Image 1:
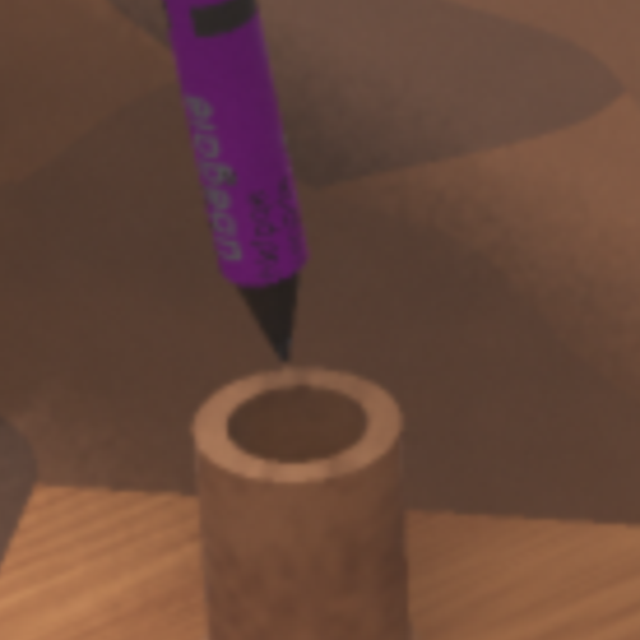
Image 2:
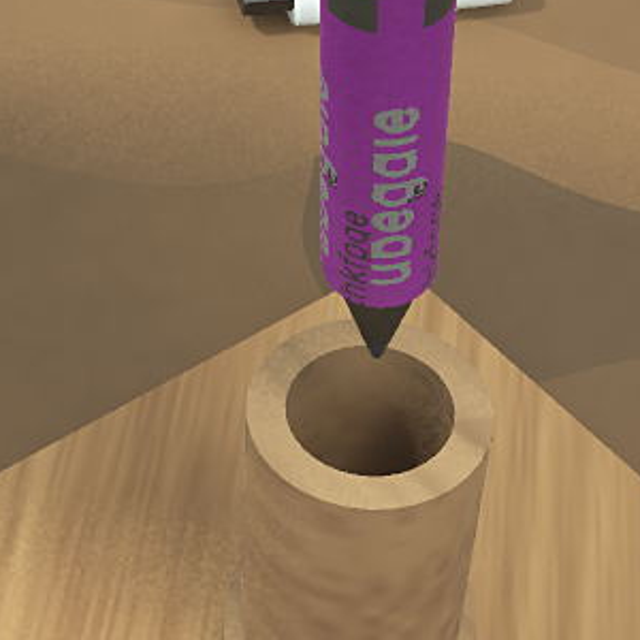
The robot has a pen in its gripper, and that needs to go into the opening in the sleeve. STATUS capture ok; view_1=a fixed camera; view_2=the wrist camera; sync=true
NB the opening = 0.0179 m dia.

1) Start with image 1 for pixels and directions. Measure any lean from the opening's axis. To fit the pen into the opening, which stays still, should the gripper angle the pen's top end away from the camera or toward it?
Angle the top end 2 degrees away from the camera.
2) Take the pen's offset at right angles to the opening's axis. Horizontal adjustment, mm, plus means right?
1 mm
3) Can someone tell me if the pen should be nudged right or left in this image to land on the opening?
It should be nudged right.
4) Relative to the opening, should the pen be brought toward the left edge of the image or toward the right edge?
It should be brought toward the right edge.
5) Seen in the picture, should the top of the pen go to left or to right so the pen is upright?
right
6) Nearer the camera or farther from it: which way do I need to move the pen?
Farther from it.
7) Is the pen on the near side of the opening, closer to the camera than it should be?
Yes
